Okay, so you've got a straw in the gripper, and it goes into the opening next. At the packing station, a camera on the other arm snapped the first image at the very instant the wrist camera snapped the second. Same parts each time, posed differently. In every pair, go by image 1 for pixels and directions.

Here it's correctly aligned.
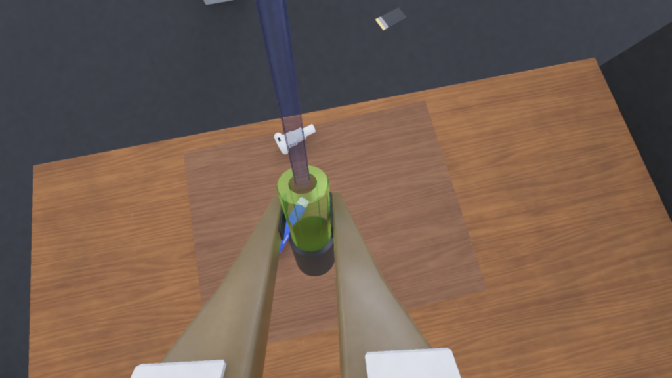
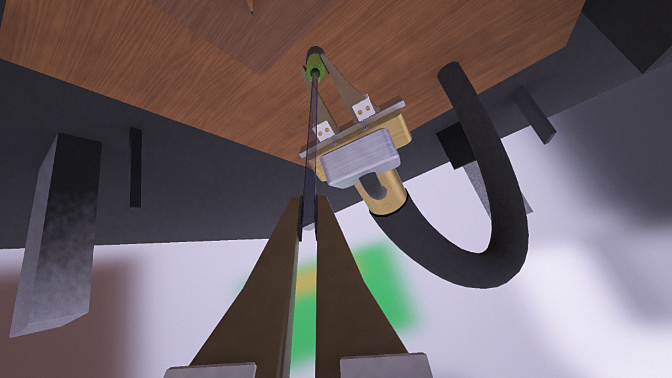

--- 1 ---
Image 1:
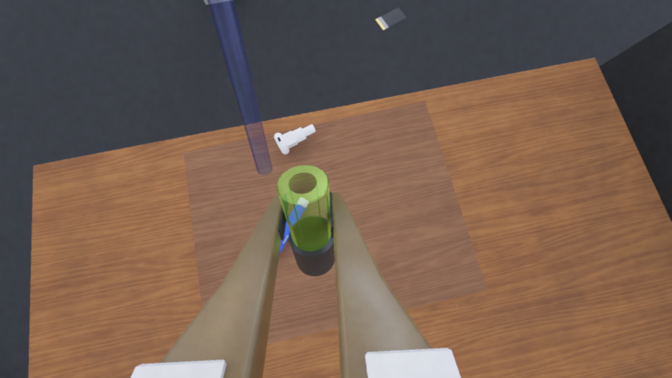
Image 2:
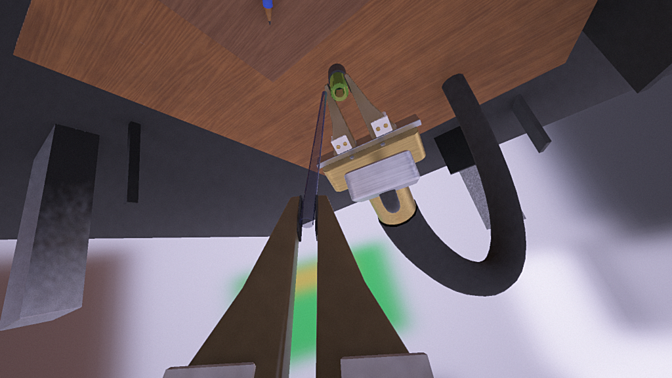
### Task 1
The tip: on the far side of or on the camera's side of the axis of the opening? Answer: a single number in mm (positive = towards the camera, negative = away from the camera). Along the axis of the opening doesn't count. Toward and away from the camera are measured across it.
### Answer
-8.7
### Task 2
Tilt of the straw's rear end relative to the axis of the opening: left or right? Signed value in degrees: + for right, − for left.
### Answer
2.8
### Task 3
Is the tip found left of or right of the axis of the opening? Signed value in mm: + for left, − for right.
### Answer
10.1
